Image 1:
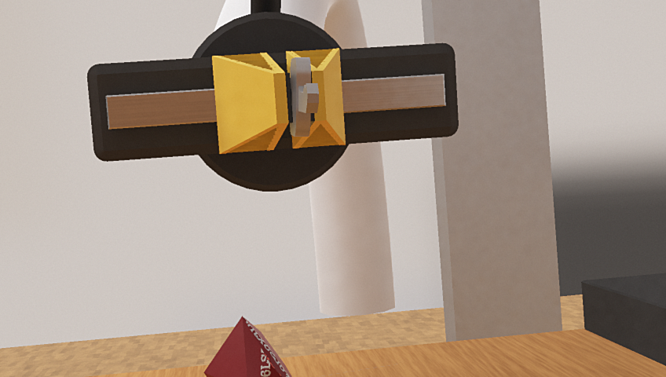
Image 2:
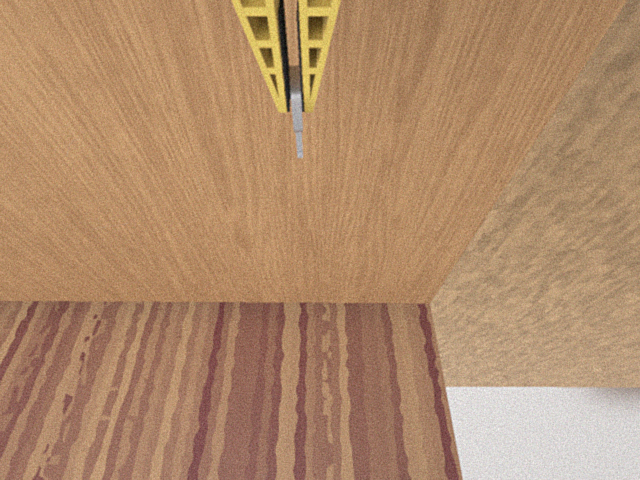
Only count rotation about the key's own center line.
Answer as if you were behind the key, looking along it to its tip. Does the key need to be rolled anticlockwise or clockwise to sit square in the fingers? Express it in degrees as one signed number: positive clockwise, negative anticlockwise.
+4
